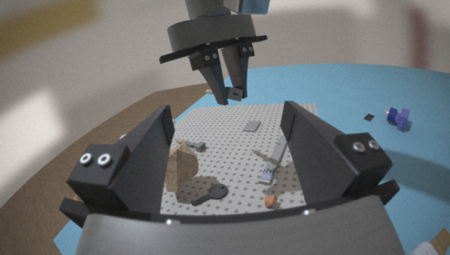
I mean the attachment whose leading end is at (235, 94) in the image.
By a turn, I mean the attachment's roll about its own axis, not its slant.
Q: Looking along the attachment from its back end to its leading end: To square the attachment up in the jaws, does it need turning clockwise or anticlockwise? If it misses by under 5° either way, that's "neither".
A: clockwise

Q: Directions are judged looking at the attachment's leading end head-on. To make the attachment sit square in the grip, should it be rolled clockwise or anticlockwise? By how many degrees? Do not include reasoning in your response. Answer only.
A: anticlockwise, 29.2°

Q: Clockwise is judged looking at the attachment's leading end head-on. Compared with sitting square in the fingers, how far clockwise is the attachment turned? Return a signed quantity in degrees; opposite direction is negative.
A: 29.2
